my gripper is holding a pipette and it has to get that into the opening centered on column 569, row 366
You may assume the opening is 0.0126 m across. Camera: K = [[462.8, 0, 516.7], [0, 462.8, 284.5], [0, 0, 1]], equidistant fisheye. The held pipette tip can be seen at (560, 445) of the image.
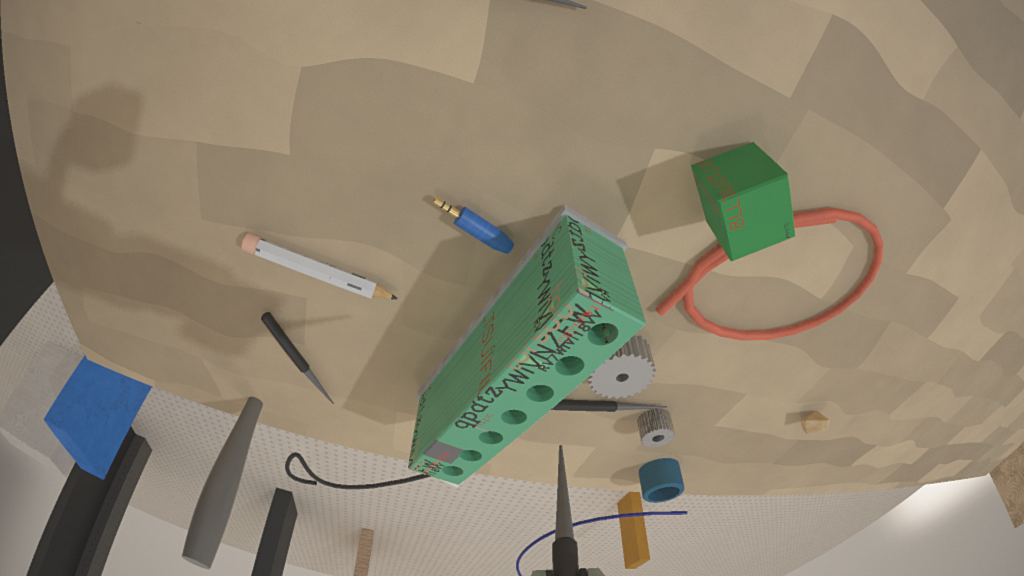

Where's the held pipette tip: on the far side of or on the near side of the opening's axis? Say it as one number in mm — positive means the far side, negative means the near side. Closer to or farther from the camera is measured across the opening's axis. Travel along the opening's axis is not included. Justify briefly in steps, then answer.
Leading end at (560, 445), opening at (569, 366)
Gap along the axis ≈ 44.4 mm
Pushed straight in, it lands at (553, 352)
Its miss has a component of 14.6 px to the near side
Scale that way ≈ 1.61 px/mm
Offset = 14.6 / 1.61 = 9.1 mm
Answer: -9.1

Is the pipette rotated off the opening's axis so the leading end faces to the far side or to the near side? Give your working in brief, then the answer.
If it were straight, the pipette would be seen about 59° from end-on
It's seen about 52° from end-on
Its rear end leans 59 - 52 = 7° to the near side, so its leading end points to the far side
Answer: Far side

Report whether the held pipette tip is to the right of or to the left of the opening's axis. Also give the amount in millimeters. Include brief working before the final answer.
Leading end at (560, 445), opening at (569, 366)
Gap along the axis ≈ 44.4 mm
Pushed straight in, it lands at (553, 352)
Its miss has a component of 14.6 px left
Scale that way ≈ 2.41 px/mm
Offset = 14.6 / 2.41 = 6.1 mm
Answer: 6.1 mm left

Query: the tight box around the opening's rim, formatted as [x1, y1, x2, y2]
[554, 356, 584, 375]

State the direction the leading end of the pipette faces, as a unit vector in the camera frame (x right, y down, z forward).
[0.03, -0.52, 0.85]

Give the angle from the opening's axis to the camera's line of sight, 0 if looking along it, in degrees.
49

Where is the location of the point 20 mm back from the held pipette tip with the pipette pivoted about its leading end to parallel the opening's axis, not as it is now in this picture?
(563, 497)

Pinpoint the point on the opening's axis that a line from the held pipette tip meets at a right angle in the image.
(578, 457)
